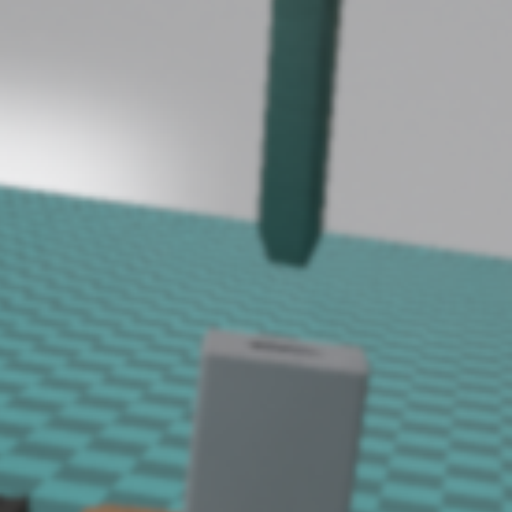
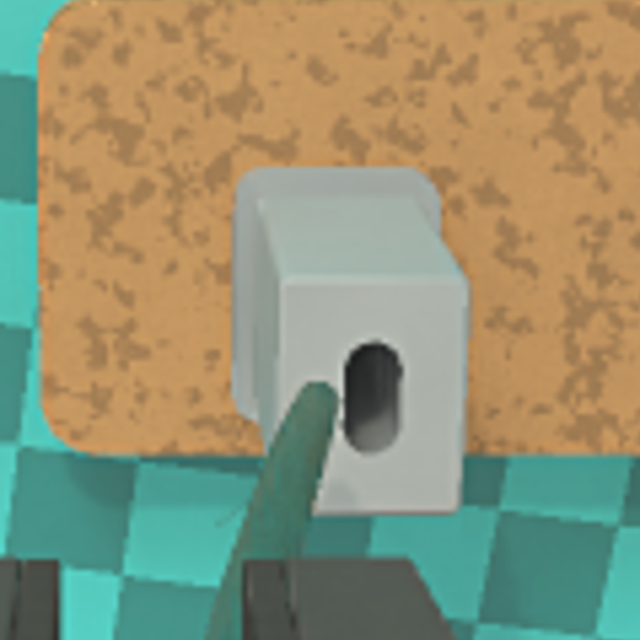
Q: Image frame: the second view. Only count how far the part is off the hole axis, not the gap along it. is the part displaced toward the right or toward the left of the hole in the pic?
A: toward the left
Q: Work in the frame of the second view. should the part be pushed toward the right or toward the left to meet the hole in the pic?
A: toward the right
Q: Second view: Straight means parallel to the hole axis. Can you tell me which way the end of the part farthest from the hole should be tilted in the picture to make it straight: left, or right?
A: Right
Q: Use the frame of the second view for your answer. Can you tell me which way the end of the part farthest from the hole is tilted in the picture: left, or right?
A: Left
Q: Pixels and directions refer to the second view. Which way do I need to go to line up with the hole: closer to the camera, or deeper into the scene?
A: Deeper into the scene.
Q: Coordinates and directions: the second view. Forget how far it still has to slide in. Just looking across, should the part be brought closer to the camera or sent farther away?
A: farther away
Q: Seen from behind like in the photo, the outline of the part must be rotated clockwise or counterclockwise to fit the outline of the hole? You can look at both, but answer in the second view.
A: counterclockwise
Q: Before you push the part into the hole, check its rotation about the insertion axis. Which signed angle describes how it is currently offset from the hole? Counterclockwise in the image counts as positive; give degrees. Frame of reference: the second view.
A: -25°
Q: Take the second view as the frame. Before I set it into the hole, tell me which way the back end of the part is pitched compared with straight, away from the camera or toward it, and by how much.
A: Toward the camera by 6°
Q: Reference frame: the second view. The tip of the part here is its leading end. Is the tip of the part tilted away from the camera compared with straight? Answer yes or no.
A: yes
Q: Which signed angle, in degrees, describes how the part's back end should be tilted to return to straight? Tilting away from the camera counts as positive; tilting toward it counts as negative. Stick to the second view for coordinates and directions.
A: +6°
